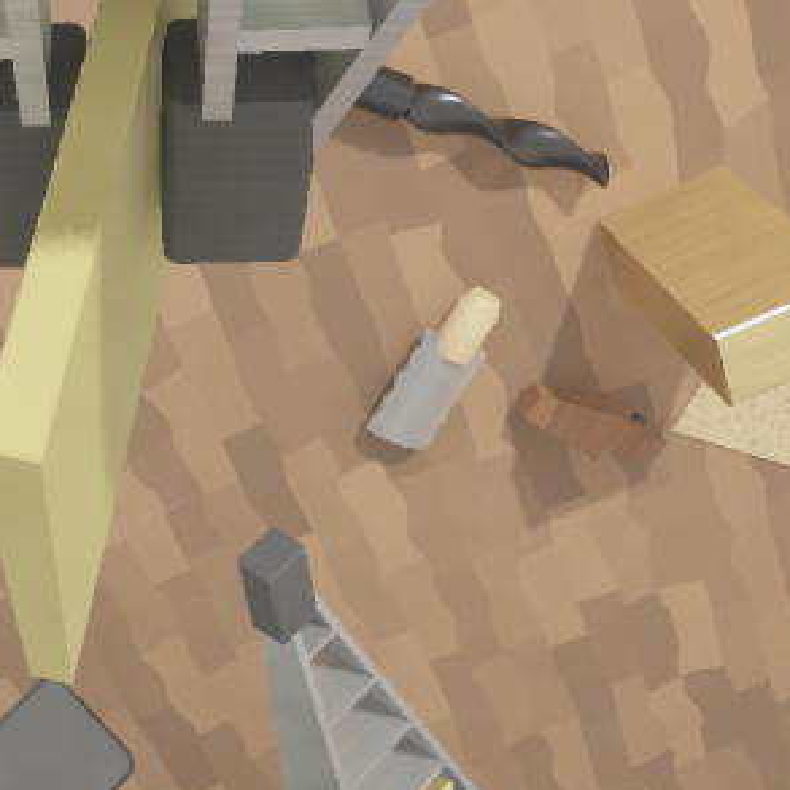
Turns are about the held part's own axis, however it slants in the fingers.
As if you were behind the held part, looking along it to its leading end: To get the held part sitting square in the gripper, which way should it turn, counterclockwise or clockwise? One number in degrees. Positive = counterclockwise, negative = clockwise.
13
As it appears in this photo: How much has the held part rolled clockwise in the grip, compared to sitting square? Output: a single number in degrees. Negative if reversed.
13
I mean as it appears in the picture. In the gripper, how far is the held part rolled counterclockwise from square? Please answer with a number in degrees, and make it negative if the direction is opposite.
-13
